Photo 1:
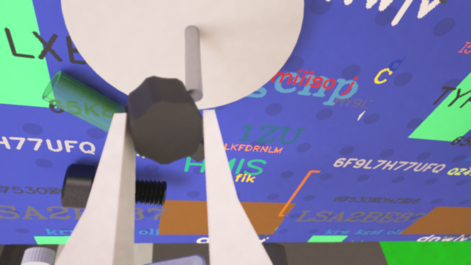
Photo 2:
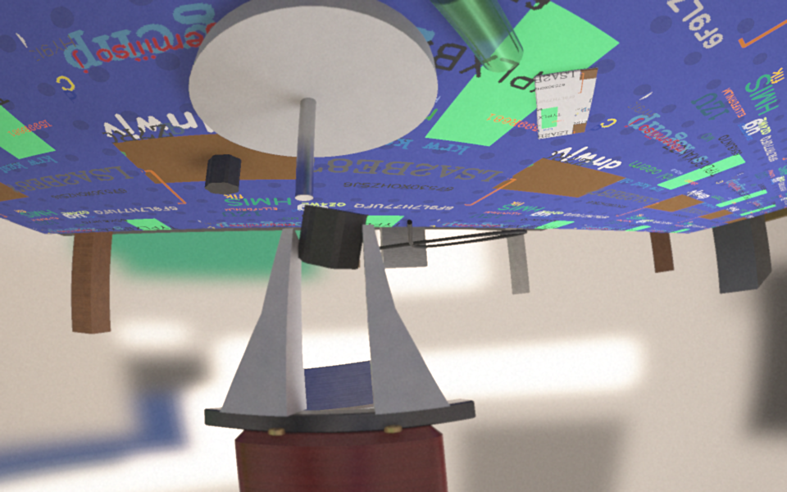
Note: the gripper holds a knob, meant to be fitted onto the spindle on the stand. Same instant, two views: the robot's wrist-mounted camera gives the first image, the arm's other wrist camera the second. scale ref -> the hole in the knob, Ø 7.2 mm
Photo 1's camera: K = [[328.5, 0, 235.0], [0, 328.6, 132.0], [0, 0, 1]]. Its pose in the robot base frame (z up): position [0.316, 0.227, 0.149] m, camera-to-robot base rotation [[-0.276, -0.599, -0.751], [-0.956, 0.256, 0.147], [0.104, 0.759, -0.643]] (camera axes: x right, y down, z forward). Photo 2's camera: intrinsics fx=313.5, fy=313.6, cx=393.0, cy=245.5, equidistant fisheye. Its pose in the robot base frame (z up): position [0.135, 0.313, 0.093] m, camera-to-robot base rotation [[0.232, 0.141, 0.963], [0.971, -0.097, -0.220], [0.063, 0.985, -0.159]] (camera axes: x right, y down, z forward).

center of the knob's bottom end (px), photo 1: (160, 105)
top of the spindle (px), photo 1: (194, 95)
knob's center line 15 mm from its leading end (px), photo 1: (167, 126)
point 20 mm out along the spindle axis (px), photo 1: (195, 135)
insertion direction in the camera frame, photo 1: [-0.10, -0.76, 0.64]
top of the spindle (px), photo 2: (304, 197)
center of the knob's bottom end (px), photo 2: (336, 209)
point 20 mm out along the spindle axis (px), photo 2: (304, 250)
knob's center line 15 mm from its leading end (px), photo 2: (330, 249)
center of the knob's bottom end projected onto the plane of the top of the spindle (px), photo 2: (336, 196)
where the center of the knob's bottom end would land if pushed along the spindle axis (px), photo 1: (161, 95)
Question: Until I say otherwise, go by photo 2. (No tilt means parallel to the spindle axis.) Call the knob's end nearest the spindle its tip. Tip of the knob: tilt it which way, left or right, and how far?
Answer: 10° to the left
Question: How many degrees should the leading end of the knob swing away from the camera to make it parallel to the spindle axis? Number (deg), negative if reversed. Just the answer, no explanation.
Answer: 18
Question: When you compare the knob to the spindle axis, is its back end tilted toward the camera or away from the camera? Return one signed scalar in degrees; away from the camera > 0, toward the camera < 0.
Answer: 18
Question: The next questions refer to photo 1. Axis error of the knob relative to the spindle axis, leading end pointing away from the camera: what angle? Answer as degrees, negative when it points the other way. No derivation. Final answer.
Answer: 17
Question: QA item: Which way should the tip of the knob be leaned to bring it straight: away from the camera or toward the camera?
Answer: The tip should be leaned 17° toward the camera.
